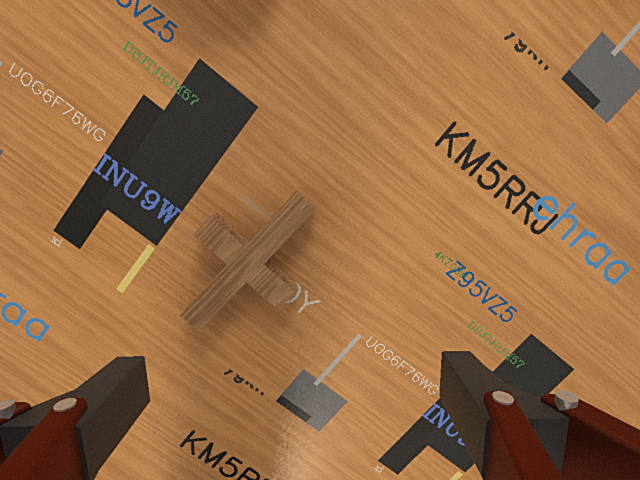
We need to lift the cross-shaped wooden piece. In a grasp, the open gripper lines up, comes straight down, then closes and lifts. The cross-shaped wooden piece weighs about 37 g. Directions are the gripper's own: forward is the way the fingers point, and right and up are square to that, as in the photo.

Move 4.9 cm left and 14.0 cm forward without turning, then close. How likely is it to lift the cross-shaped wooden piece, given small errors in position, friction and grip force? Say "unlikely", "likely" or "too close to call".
likely

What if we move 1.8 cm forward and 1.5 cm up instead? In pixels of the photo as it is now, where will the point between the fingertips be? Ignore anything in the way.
(296, 311)

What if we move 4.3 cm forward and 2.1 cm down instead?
(302, 362)

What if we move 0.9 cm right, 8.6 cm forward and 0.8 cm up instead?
(321, 273)
